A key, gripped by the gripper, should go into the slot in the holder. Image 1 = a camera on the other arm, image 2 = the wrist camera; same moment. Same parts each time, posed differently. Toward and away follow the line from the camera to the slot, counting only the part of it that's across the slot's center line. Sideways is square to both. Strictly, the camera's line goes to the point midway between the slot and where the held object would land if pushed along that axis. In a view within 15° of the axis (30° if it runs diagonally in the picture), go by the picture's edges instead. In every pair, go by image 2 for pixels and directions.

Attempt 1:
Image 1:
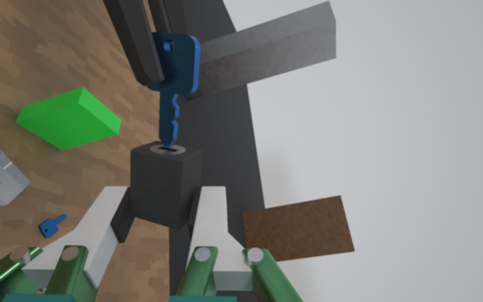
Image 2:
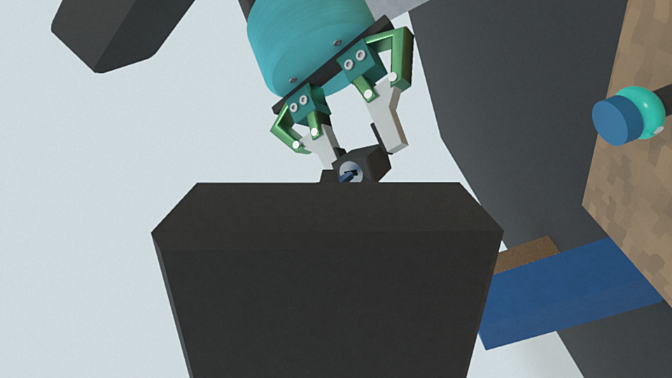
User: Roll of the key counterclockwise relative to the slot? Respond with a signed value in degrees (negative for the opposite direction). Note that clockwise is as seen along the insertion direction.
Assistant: 0

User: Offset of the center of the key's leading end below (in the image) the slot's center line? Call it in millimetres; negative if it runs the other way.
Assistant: 0.0

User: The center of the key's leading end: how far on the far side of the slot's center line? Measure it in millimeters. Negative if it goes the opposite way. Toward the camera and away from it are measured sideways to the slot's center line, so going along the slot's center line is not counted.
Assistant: 0.1

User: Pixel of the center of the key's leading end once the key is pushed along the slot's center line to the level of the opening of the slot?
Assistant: (350, 173)

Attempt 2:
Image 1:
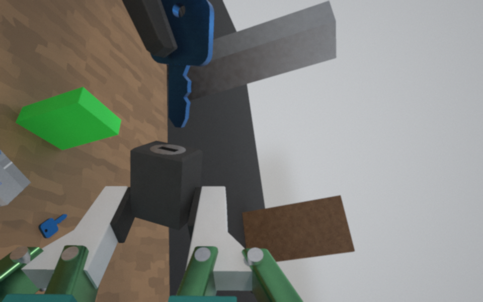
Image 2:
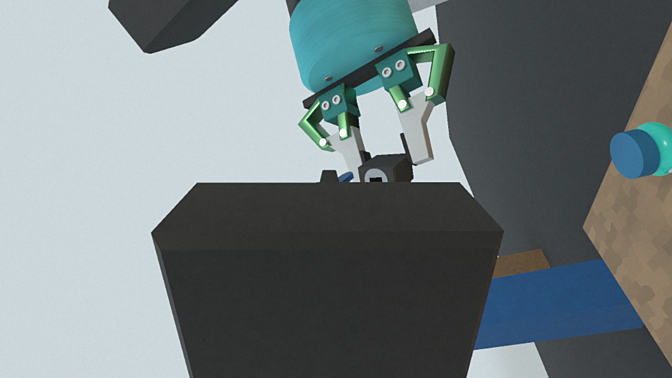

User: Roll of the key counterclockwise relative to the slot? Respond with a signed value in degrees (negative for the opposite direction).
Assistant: 5

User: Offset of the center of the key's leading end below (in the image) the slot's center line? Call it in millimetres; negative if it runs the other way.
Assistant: -10.3

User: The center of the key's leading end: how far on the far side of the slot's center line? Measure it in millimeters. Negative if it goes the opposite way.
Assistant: 3.5

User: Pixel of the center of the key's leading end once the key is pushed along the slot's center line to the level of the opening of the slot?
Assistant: (359, 167)

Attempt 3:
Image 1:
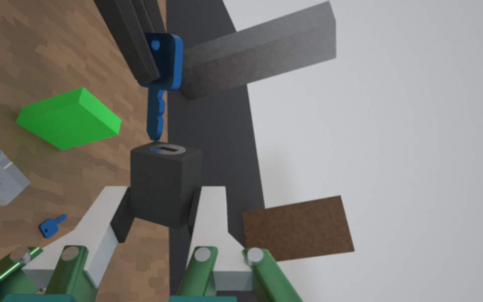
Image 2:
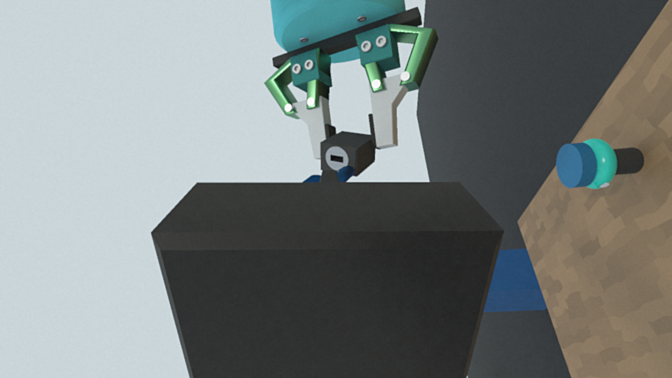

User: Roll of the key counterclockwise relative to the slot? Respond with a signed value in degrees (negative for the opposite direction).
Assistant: -13

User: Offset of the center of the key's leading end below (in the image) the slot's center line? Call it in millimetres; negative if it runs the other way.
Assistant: 7.8

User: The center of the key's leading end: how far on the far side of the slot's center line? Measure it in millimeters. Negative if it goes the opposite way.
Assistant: -3.9

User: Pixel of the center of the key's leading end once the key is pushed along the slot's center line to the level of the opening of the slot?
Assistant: (351, 167)

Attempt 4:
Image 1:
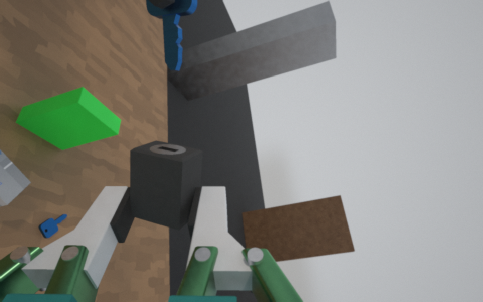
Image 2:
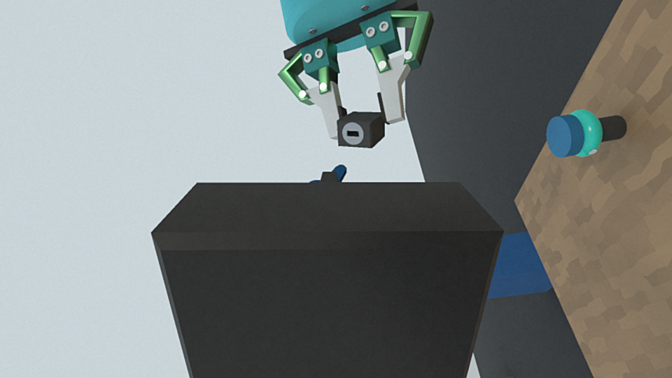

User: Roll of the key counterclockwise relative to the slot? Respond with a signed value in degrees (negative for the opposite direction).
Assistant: -3

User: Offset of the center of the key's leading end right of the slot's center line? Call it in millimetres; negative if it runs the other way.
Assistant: 4.9

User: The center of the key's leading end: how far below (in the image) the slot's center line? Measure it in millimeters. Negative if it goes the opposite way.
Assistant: 9.3

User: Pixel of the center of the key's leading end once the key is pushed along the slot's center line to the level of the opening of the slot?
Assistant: (360, 150)
